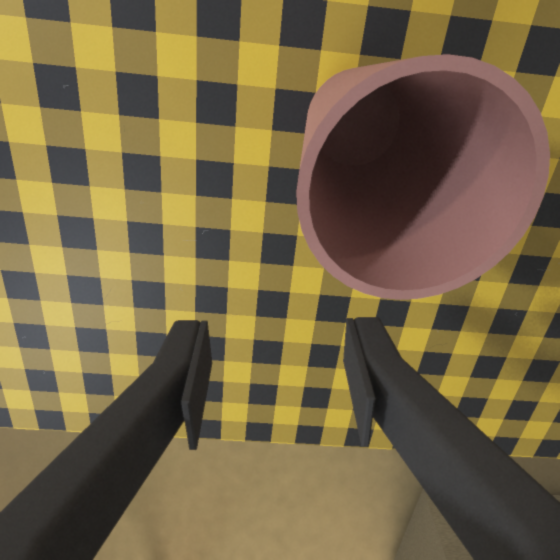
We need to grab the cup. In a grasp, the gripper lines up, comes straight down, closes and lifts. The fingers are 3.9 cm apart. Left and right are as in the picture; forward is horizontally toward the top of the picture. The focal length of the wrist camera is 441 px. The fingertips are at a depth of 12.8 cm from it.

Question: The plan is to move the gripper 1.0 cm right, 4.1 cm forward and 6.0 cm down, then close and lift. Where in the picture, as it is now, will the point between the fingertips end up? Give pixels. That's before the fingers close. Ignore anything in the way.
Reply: [304, 147]

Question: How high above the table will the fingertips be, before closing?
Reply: 6.8 cm

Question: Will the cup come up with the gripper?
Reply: Yes.

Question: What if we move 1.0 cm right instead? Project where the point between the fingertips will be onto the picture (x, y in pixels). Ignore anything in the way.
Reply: [312, 340]

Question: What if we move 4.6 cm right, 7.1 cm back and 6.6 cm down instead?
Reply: [368, 372]

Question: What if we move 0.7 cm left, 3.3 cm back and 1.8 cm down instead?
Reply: [257, 382]

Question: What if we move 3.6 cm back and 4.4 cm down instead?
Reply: [276, 344]
